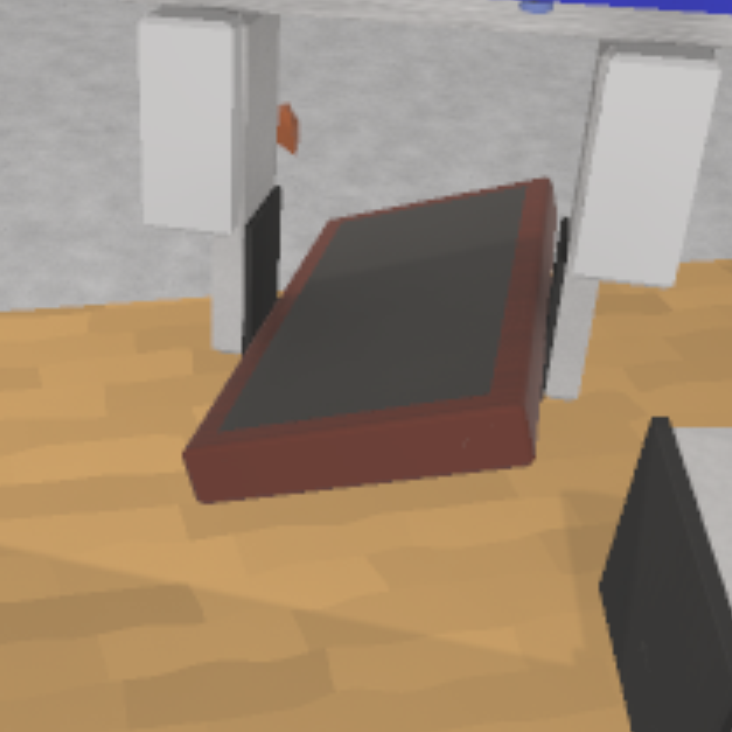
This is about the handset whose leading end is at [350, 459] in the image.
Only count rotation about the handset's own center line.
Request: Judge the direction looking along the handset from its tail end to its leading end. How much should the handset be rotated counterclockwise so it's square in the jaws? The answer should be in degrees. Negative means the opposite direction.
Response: 18

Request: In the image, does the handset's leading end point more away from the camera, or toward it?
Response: Toward
